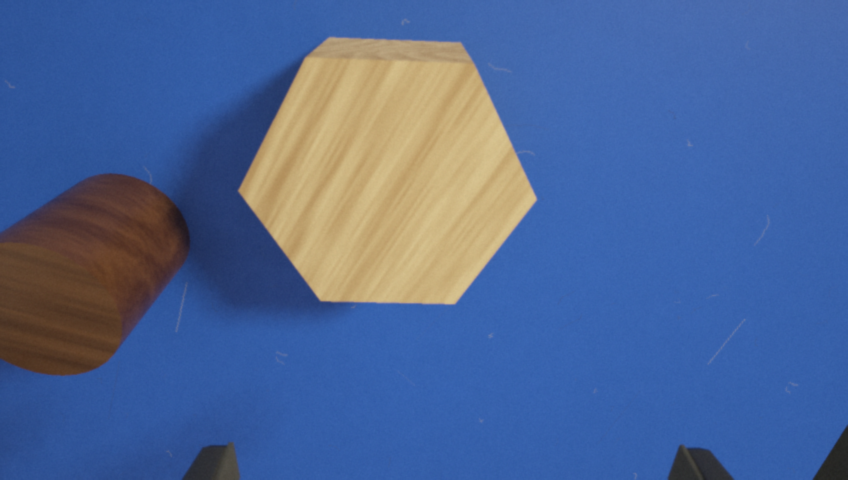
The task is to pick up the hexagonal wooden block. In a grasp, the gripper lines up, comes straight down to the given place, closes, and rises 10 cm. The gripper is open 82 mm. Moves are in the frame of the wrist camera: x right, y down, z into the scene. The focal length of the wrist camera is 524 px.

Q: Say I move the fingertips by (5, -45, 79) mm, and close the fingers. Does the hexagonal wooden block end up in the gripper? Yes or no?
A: No

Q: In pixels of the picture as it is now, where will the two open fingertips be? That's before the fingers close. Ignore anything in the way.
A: (336, 226) and (578, 231)

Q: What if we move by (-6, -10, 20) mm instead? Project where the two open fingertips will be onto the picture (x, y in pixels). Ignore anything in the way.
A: (242, 377) and (603, 380)

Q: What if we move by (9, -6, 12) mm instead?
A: (302, 406) and (690, 409)

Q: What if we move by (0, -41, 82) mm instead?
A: (323, 240) and (560, 244)

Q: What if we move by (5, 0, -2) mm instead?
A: (260, 464) and (706, 466)
